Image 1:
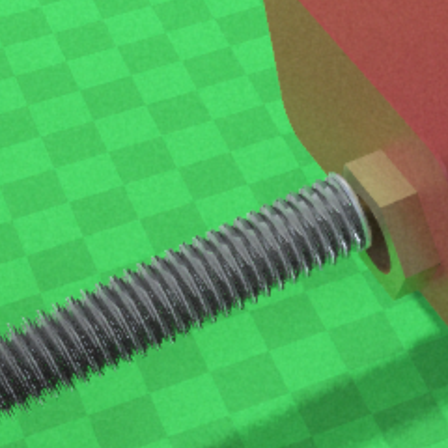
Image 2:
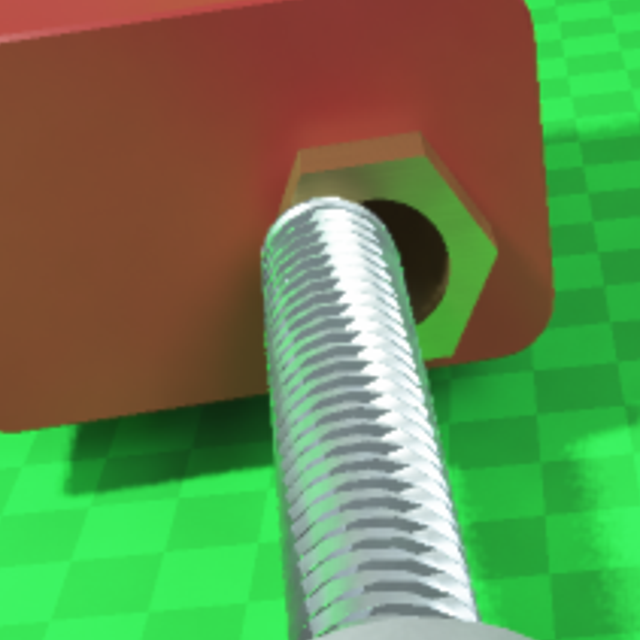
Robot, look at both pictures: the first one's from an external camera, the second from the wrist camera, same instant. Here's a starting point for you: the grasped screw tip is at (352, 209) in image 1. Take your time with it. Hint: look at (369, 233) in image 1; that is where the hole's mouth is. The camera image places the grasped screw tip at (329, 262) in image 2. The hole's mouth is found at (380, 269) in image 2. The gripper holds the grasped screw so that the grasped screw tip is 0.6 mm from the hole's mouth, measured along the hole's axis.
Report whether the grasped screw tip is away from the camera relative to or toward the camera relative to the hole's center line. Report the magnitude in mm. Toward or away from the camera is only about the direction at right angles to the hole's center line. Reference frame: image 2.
toward, 2 mm

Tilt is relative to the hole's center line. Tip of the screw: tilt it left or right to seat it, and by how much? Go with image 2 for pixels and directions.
Right by 2°

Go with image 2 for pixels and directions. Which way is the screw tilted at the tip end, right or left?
Left

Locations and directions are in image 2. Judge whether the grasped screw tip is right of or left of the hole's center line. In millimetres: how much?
left, 7 mm

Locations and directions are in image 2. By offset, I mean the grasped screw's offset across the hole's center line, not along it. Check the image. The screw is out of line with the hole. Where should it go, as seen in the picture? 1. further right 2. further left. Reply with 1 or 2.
1

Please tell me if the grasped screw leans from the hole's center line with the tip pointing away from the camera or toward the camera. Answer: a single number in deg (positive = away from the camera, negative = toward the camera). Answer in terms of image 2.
-2
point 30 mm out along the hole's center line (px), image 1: (251, 284)
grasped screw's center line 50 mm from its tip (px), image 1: (156, 303)
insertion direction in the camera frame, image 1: [0.84, -0.41, 0.35]
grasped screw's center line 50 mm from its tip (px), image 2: (359, 457)
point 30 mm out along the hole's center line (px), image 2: (395, 369)
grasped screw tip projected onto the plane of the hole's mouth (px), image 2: (329, 260)
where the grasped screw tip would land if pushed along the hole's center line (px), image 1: (354, 208)
